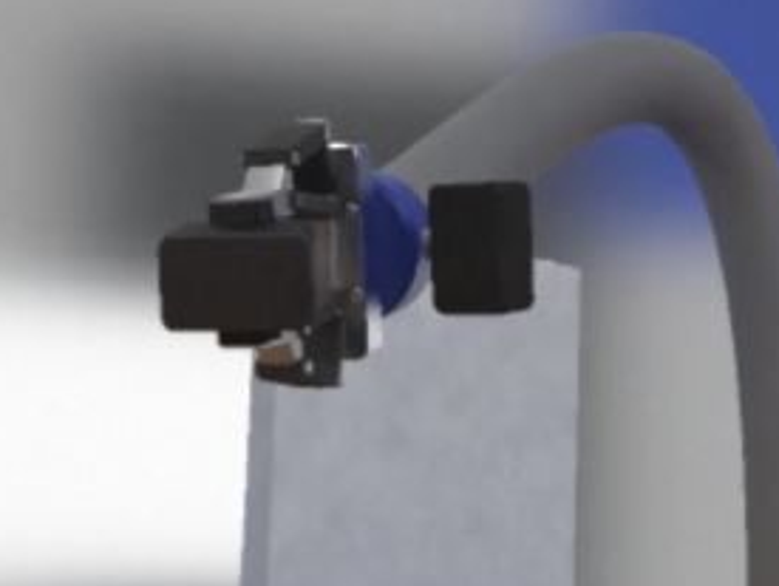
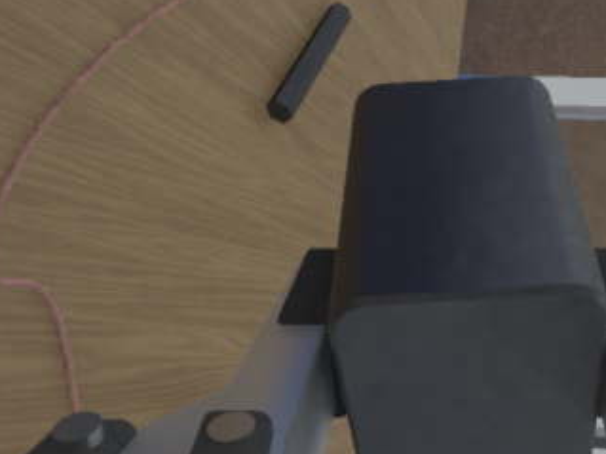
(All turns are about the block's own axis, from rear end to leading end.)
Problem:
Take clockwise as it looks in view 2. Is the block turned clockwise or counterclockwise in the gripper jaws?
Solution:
counterclockwise
